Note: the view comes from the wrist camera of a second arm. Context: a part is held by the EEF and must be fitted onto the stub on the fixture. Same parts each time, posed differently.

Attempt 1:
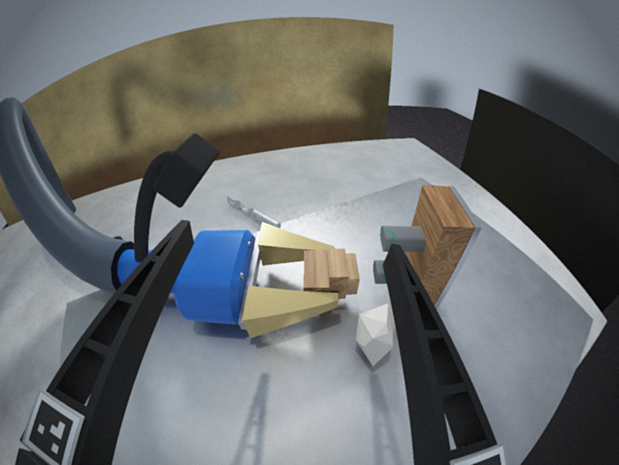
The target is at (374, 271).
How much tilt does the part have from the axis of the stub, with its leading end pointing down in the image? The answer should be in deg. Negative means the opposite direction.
-2
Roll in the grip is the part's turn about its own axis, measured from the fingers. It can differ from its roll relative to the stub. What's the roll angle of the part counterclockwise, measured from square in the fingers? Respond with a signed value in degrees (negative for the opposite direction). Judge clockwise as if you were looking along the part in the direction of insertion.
0
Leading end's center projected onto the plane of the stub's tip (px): (374, 273)

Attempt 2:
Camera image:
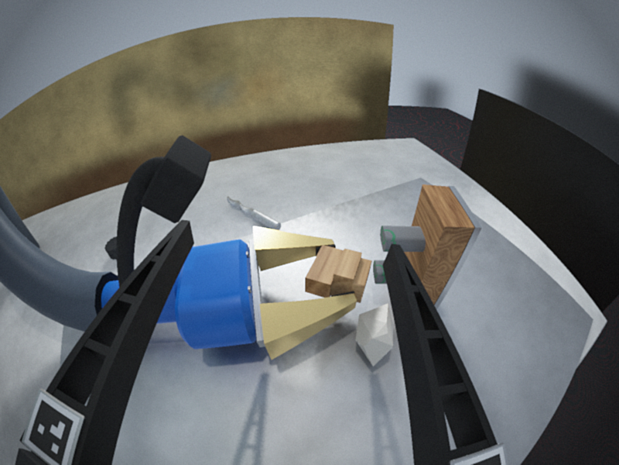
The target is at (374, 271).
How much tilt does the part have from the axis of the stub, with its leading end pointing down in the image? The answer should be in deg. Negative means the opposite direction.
14
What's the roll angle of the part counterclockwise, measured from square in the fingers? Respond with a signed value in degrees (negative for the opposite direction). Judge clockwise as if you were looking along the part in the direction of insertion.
4
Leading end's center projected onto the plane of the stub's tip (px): (378, 281)

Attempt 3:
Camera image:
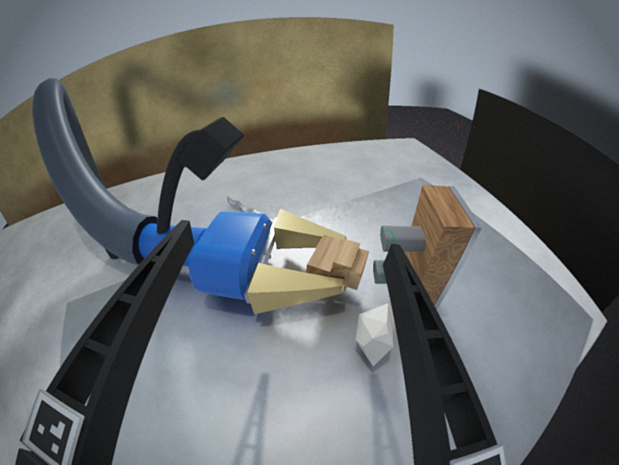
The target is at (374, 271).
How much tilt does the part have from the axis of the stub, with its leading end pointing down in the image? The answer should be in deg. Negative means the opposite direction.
16
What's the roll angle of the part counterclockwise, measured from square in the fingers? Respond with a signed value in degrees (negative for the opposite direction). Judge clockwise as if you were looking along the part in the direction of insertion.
0
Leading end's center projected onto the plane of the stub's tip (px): (374, 270)

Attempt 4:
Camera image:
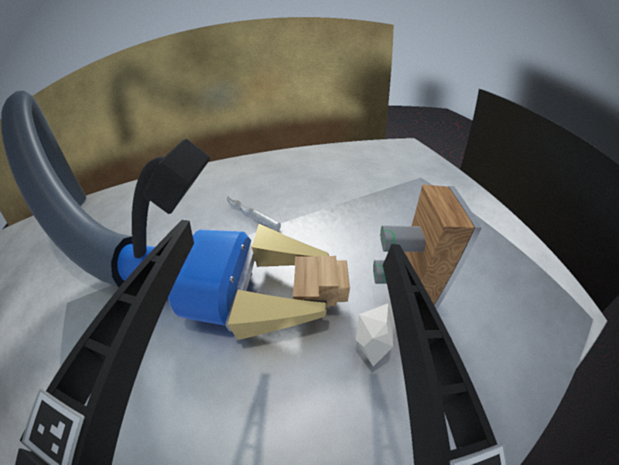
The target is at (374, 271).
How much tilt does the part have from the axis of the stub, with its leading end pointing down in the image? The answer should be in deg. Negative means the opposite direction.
-2
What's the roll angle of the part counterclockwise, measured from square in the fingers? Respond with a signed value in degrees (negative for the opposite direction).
0
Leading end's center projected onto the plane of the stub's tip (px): (374, 281)

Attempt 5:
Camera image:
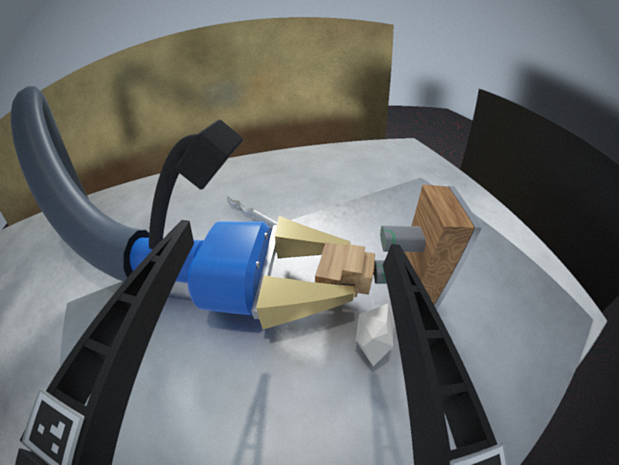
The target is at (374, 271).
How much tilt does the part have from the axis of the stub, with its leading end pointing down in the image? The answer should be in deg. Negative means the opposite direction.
9
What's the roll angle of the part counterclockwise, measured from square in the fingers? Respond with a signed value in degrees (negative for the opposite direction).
0
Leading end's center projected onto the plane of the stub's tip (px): (376, 273)

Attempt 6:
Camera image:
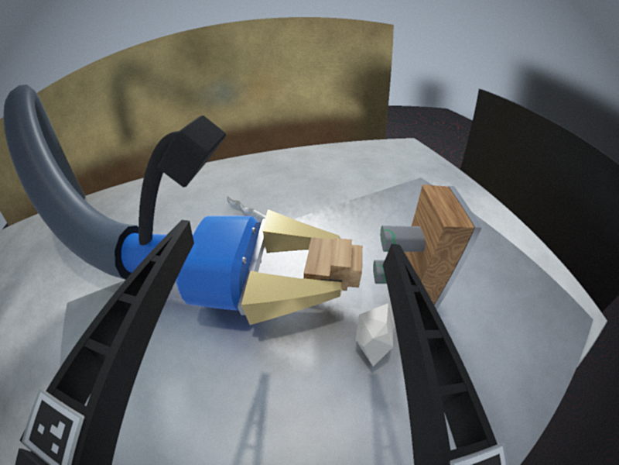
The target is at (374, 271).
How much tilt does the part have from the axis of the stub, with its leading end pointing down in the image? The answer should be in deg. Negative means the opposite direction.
5
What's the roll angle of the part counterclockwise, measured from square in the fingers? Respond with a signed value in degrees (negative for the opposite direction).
0
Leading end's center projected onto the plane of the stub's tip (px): (376, 266)

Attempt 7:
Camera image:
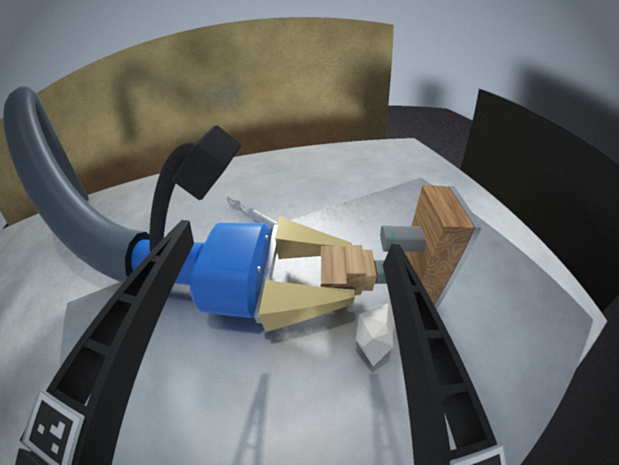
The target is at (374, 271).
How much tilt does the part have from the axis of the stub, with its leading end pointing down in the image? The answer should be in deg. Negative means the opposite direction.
-1
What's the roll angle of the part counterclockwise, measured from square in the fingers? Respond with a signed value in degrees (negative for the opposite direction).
0
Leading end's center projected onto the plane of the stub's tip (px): (374, 270)

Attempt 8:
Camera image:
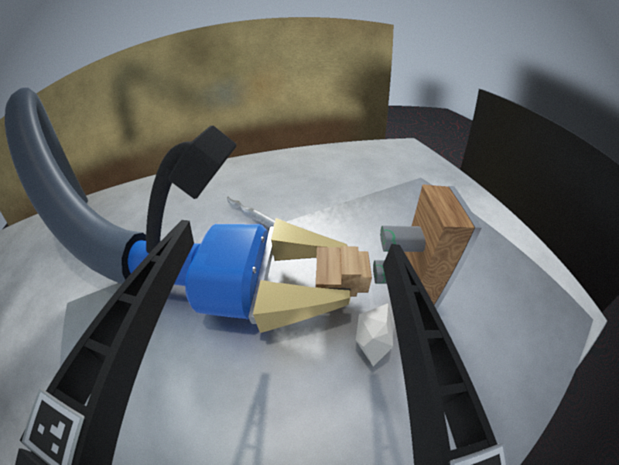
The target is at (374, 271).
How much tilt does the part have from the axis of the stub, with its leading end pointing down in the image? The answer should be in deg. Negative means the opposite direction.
0
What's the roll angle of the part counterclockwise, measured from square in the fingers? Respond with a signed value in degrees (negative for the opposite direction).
0
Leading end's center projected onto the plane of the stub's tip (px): (374, 271)
